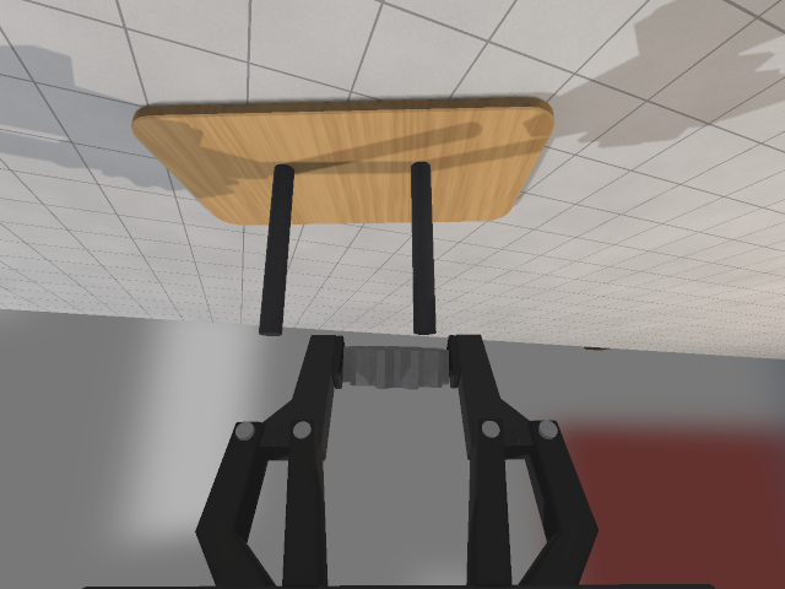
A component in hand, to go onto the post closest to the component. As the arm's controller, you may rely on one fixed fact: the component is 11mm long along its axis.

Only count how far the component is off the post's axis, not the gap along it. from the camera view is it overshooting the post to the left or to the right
to the left
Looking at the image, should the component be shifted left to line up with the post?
No
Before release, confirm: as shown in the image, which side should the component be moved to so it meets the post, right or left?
Right
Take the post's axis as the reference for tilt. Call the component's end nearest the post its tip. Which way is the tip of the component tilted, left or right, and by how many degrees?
Right, 2 degrees
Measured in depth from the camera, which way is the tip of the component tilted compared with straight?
Toward the camera
